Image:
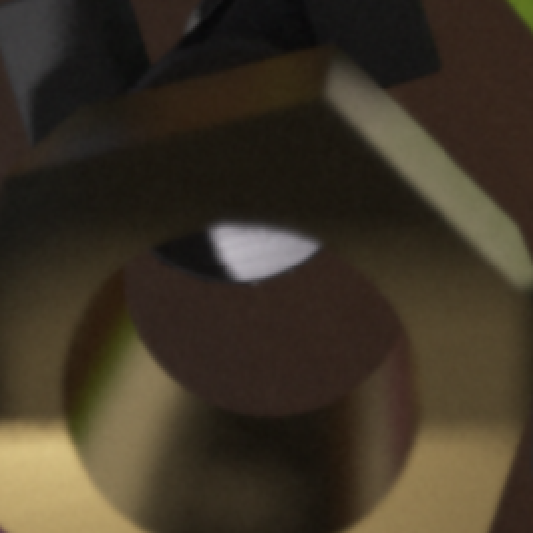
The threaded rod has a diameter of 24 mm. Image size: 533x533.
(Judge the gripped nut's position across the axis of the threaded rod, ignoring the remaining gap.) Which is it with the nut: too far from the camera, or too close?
Too far from the camera, 8.0 mm.
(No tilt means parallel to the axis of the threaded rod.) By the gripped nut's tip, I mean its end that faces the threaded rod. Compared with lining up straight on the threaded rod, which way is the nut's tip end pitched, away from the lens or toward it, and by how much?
Toward the lens, 2°
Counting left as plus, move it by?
5.5 mm
